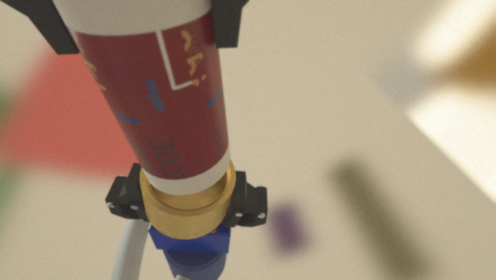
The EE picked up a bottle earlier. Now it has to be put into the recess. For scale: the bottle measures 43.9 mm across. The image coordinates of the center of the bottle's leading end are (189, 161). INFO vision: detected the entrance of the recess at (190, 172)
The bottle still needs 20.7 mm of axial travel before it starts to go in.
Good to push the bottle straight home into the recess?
Not yet. Swing the bottle's back end 13° right and 2° towards the camera, pivoting on its leading end. Shift the bottle 0.72 cm away from the camera. Then push it straight in.
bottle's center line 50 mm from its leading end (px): (164, 78)
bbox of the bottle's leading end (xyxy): [150, 134, 226, 193]
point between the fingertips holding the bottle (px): (153, 40)
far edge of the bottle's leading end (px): (191, 135)
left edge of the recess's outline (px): (149, 171)
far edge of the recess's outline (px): (191, 144)
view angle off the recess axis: 35°
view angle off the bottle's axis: 42°
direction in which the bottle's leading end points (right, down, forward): [0.03, 0.70, 0.71]
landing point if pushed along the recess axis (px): (188, 182)
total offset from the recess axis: 0.72 cm
